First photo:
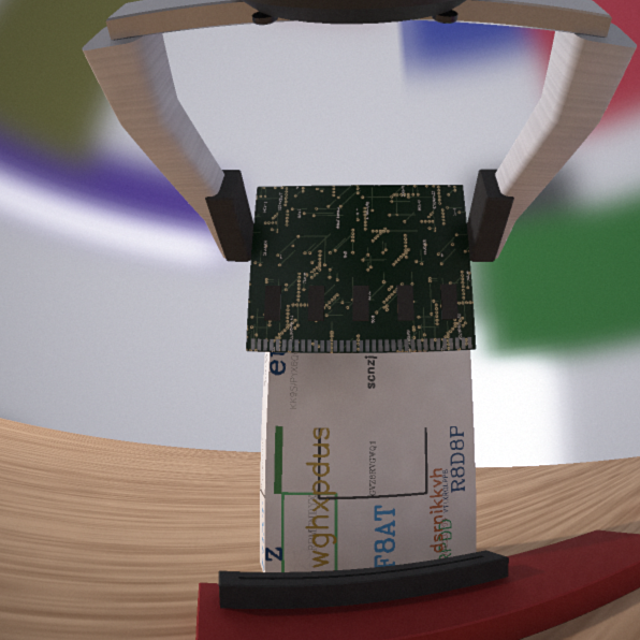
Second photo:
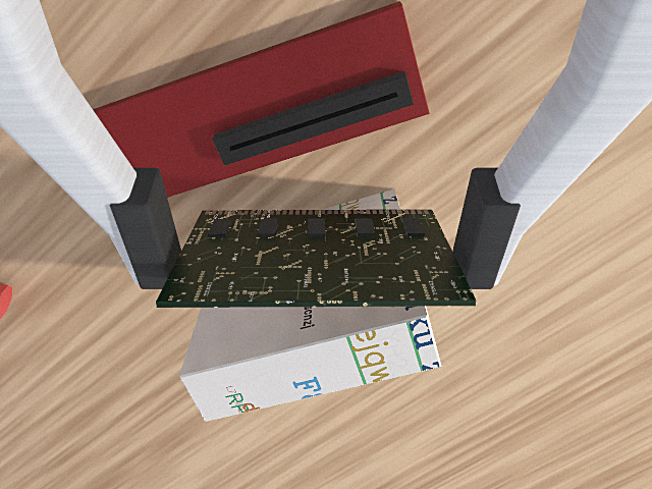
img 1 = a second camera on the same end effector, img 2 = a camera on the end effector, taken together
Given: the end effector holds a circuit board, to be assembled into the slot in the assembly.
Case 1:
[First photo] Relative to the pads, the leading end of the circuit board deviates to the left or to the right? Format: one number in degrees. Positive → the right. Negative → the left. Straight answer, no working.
1

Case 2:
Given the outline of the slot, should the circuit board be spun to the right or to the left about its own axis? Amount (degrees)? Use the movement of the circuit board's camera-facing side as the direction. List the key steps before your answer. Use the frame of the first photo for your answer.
Across its leading end, its midline runs from (250, 351) to (471, 349)
Matched to the slot, that would run from (247, 348) to (458, 353)
So it's rolled about 18° to the left
Answer: 18 degrees right

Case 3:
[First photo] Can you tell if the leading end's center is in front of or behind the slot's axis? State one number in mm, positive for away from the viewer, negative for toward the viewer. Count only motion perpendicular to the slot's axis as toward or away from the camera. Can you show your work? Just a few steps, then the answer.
The first photo: leading end at (360, 353), slot at (371, 573)
The second photo: leading end at (317, 211), slot at (311, 122)
Let g be the gap along the axis, d the offset away from the first photo's camera, and s the offset to the right in the first photo
s ≈ -3.1 mm
In the first photo it looks 66.3 mm out along the axis: 0.95 g + 0.31 d = 66.3
In the second photo it looks 27.5 mm out along the axis: 0.3 g + 0.95 d + 0.08 s = 27.5
Solving: g = 67.2 mm, d = 8.0 mm
Answer: 8.0

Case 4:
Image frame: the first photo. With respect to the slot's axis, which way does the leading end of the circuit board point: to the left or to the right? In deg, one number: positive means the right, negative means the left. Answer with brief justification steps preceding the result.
Leading end at (360, 353)
50 mm back along its center line: (359, 204)
If it were straight, that would be at (361, 209)
The difference has a component of 1.4 px to the left
At about 2.9 px/mm, that's 1.4 / 2.9 = 0.5 mm
Its back end leans asin(0.5 / 50) = 1° that way, so its leading end points to the right
Answer: 1

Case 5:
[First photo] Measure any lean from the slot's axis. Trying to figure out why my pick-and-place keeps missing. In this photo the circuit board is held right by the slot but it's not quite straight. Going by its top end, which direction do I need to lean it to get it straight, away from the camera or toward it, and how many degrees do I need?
Away from the camera, 5°

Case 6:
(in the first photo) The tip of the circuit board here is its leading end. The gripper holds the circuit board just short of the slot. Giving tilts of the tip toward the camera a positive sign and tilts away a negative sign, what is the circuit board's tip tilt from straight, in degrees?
-5°
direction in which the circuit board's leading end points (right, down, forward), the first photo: [0.01, 0.93, -0.36]
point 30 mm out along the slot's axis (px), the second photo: (309, 147)
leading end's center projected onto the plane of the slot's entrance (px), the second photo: (319, 140)
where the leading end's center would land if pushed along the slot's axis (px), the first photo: (360, 566)
